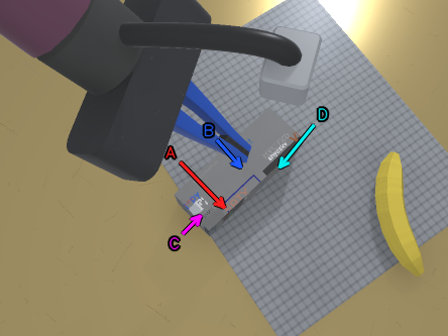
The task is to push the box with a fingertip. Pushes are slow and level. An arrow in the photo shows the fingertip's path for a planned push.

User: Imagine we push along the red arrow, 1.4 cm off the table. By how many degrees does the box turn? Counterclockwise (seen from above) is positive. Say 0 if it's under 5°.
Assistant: 30
